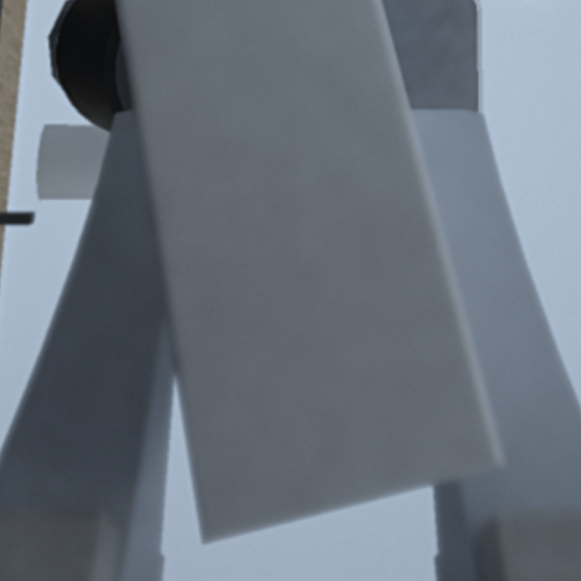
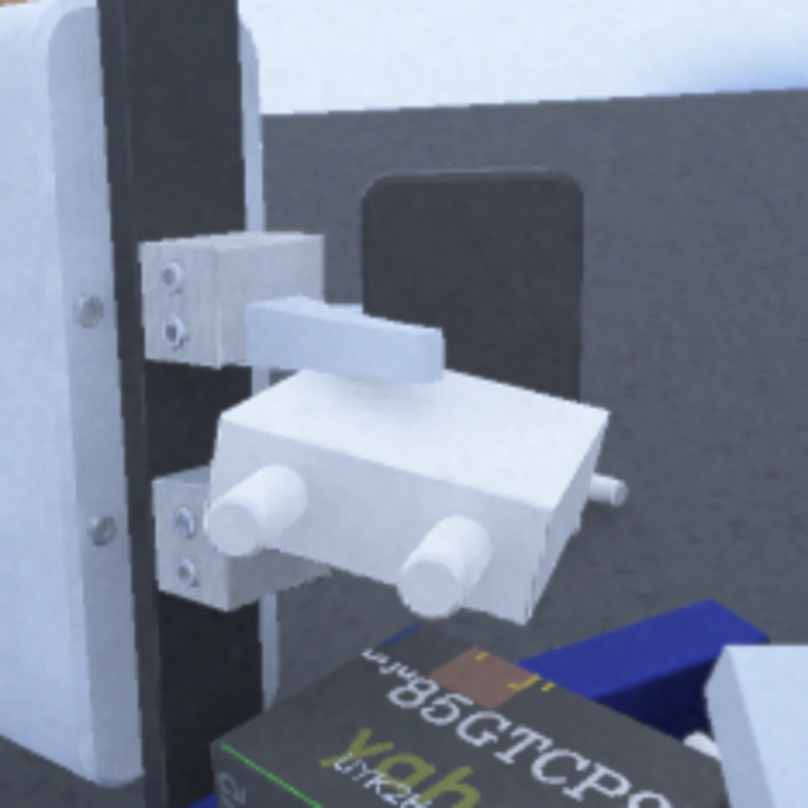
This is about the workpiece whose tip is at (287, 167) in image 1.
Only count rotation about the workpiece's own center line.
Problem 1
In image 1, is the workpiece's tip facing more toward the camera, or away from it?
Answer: Away
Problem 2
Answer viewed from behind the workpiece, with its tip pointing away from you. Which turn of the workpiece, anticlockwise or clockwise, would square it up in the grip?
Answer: Clockwise
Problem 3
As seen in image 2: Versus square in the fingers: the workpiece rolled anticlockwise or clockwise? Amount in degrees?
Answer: 13° clockwise
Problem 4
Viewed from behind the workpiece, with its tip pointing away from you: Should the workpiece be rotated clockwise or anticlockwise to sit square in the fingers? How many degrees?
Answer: 13° clockwise
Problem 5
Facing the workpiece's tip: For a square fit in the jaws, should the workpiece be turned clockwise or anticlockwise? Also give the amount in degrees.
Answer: 13° anticlockwise
